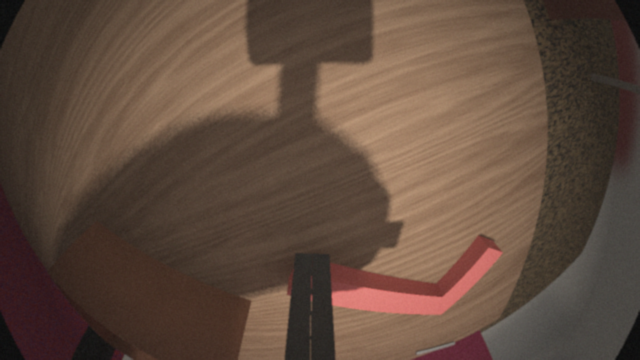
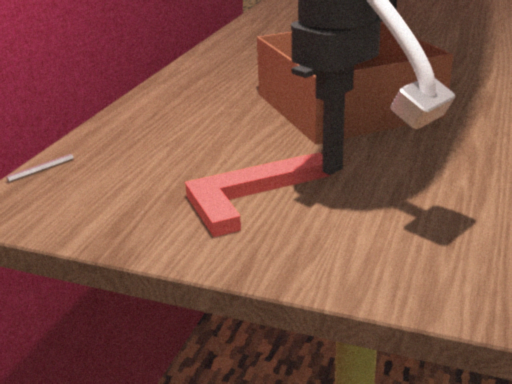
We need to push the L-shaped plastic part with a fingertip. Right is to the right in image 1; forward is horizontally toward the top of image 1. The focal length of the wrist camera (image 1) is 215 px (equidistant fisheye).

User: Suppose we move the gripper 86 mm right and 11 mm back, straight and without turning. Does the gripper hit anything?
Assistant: No.

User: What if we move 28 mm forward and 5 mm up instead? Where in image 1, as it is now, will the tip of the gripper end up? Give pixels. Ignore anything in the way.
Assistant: (310, 227)
